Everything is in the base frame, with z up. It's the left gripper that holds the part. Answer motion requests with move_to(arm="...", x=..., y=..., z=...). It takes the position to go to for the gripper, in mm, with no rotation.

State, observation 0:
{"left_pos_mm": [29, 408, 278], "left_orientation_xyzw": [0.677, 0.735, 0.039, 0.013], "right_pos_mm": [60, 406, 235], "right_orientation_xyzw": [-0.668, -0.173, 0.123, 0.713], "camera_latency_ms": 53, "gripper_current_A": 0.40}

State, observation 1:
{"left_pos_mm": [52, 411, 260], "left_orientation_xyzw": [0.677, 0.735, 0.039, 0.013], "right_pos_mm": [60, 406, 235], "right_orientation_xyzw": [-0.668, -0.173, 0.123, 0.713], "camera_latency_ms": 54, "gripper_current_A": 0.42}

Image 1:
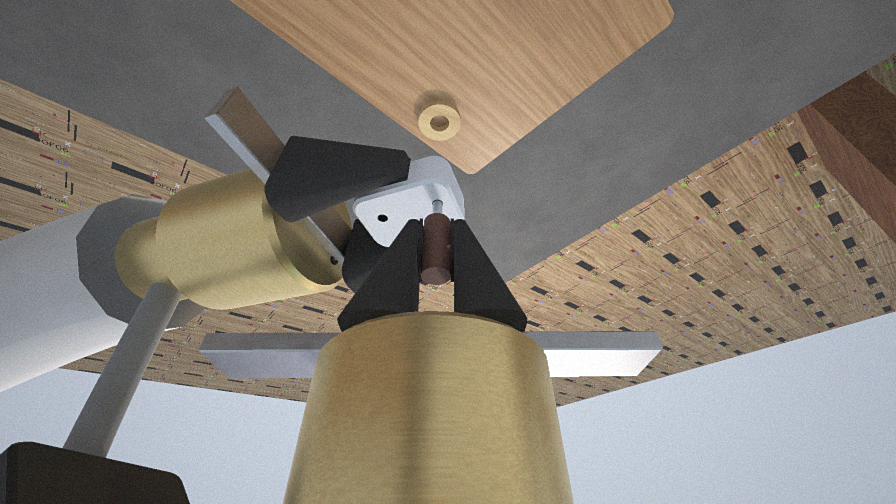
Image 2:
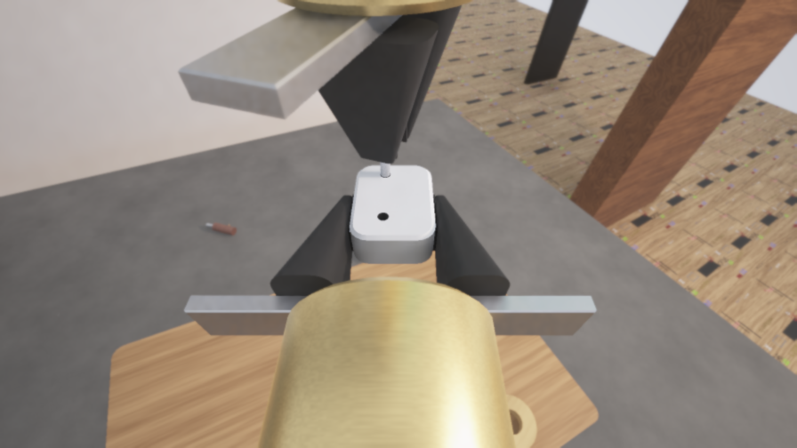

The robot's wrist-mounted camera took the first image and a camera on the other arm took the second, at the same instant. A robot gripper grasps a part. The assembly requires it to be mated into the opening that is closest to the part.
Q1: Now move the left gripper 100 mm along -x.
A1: move_to(arm="left", x=-48, y=411, z=260)
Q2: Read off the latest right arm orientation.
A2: [-0.668, -0.173, 0.123, 0.713]
